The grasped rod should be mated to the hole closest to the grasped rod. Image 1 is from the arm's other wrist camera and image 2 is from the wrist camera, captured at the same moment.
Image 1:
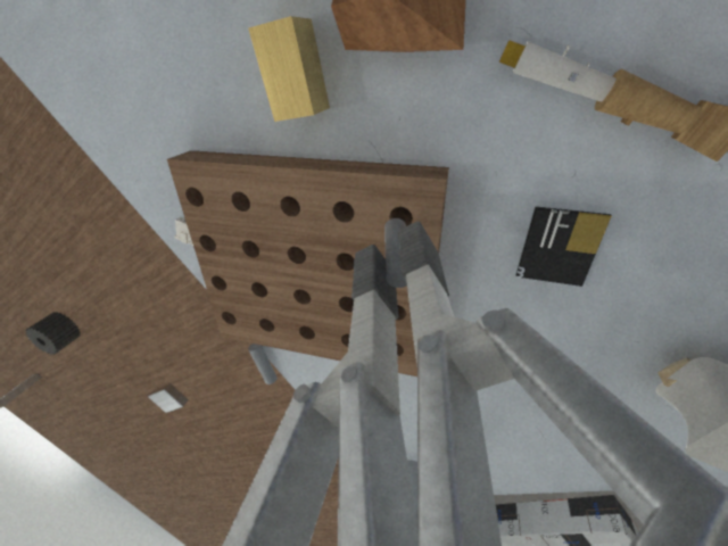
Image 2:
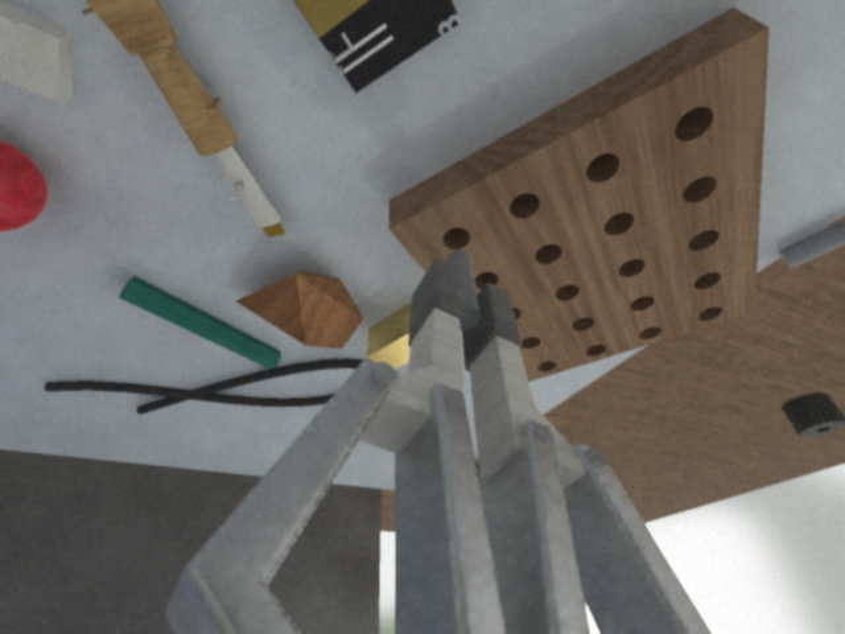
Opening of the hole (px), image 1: [400, 217]
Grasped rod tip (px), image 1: [395, 228]
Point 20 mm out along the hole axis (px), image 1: [391, 237]
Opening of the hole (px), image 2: [456, 239]
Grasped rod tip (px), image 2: [458, 261]
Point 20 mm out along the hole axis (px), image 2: [461, 275]
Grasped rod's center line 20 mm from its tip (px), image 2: [461, 290]
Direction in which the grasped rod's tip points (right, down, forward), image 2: [0.03, -0.60, 0.80]
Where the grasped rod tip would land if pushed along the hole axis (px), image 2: [455, 239]
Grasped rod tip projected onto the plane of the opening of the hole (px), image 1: [400, 217]
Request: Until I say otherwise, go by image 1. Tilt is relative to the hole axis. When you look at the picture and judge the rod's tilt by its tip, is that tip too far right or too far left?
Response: The tip is too far left.
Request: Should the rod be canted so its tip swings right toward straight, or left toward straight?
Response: Right
